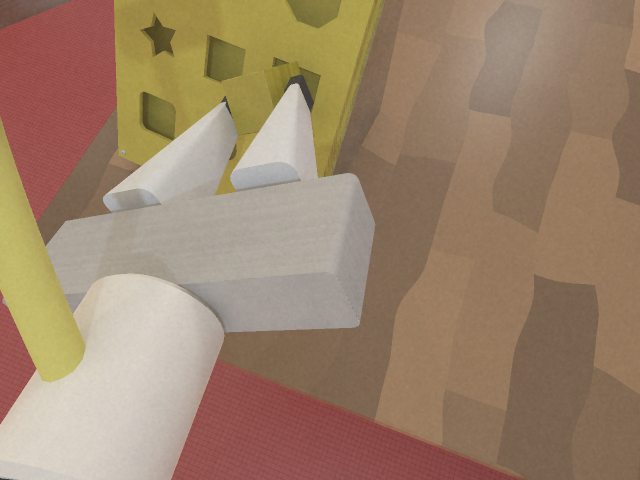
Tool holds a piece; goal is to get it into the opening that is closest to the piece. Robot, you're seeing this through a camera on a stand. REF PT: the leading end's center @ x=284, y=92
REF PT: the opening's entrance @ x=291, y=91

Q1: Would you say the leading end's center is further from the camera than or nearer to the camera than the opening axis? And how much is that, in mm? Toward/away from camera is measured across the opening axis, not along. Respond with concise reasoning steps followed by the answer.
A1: Leading end at x=284, y=92, opening at x=291, y=91
Gap along the axis ≈ 7.0 mm
Pushed straight in, it lands at x=288, y=90
Its miss has a component of 2.1 px further from the camera
Scale that way ≈ 1.36 px/mm
Offset = 2.1 / 1.36 = 1.5 mm
Answer: Further, 1.5 mm
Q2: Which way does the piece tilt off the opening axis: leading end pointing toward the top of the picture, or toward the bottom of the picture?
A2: Down
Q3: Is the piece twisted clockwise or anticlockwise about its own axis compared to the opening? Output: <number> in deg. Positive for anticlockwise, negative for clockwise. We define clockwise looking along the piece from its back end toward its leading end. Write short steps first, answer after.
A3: Across its leading end, its midline runs from x=277, y=67 to x=290, y=117
Matched to the opening, that would run from x=289, y=68 to x=279, y=115
So it's rolled about 32° anticlockwise
Answer: 32
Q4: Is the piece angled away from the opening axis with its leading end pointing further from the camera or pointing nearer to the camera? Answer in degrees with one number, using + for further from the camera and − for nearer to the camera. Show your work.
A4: If it were straight, the piece would be seen about 30° from end-on
It's seen about 36° from end-on
Its back end leans 36 - 30 = 6° further from the camera, so its leading end points nearer to the camera
Answer: -6
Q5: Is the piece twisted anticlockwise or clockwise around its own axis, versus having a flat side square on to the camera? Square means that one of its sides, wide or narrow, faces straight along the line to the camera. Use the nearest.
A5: Clockwise
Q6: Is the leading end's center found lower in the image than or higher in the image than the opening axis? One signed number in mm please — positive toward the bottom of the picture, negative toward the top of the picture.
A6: -1.7
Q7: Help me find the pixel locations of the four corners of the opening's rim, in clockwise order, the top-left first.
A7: x=273, y=56, x=320, y=75, x=308, y=124, x=264, y=105
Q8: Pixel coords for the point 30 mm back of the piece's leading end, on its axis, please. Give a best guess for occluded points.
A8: x=255, y=102
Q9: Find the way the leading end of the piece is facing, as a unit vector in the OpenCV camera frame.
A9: [0.50, -0.44, 0.75]
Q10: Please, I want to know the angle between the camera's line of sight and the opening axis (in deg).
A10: 29°
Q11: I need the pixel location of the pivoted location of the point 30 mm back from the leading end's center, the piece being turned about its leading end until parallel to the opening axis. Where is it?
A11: x=262, y=106
